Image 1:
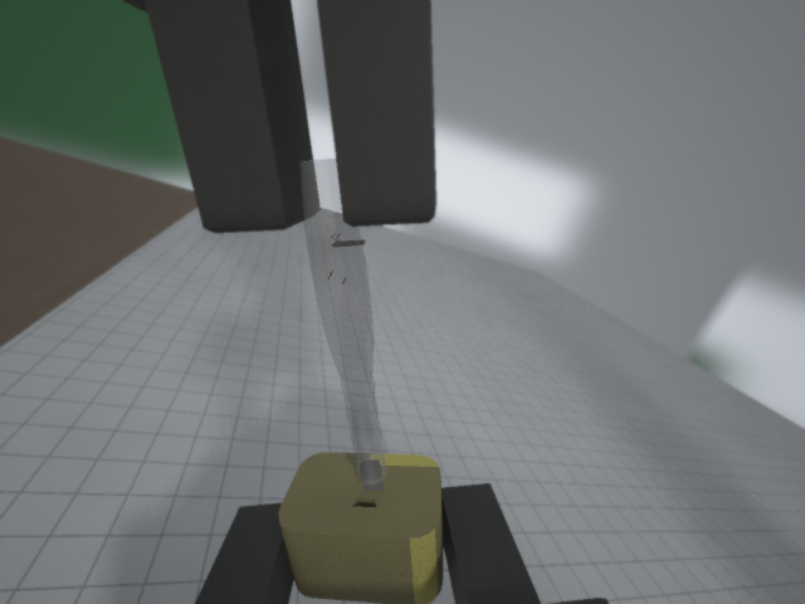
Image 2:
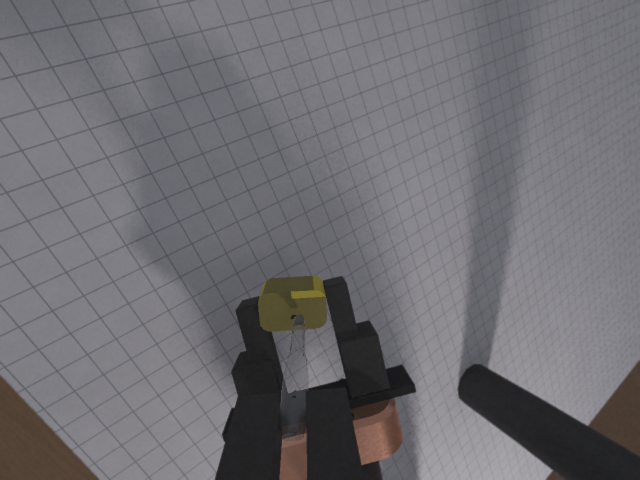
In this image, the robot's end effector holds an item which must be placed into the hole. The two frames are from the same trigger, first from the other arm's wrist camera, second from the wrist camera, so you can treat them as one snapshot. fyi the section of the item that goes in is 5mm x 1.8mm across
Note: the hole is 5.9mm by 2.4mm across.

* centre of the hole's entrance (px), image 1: (365, 502)
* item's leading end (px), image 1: (374, 487)
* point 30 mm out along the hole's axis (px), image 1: (350, 395)
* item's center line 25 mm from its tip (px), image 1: (360, 402)
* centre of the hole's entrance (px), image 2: (295, 317)
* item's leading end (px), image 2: (299, 316)
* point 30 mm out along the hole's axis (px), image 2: (294, 348)
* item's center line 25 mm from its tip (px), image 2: (297, 343)
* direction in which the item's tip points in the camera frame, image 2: [-0.04, -0.26, 0.96]
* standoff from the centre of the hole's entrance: 2.7 mm
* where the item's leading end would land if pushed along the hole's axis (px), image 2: (299, 313)
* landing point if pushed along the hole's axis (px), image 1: (375, 495)
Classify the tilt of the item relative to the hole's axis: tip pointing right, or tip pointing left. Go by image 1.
right
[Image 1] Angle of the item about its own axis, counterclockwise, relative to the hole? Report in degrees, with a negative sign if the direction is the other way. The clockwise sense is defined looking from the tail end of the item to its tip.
0
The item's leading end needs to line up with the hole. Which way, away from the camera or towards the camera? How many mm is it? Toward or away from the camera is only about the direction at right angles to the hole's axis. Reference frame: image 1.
1.1 mm towards
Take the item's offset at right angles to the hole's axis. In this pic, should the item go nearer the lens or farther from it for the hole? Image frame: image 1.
Nearer
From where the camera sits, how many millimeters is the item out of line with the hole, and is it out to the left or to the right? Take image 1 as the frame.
2.7 mm, to the right
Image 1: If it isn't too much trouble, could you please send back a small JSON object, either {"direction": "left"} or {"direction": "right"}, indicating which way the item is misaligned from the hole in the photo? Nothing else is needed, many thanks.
{"direction": "right"}
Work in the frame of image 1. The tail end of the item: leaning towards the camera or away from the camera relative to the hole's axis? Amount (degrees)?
1 degree towards
